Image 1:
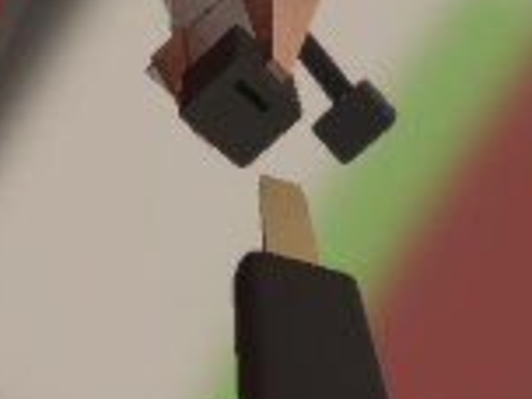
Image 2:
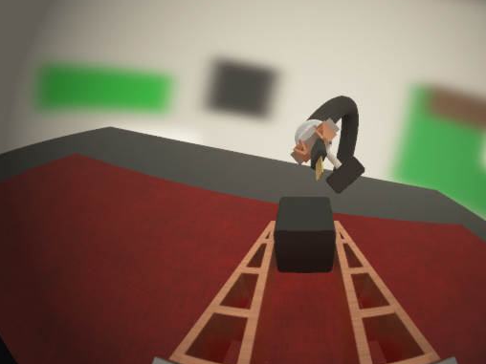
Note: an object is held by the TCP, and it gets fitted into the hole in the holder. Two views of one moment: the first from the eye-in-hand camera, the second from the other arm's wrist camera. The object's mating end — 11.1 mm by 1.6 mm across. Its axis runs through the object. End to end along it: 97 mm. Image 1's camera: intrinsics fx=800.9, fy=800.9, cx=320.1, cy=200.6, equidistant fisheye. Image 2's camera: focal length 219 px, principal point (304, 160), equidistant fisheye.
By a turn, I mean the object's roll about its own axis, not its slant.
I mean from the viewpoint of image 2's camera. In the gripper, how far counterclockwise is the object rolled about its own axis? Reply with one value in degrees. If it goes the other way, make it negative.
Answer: 21
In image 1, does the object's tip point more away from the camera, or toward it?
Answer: Away
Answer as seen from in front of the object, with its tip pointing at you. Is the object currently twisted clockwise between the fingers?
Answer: No
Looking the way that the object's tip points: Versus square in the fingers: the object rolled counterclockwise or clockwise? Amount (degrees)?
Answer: Clockwise, 21°
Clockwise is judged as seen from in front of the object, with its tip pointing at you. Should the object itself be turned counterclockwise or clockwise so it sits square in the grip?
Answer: Clockwise
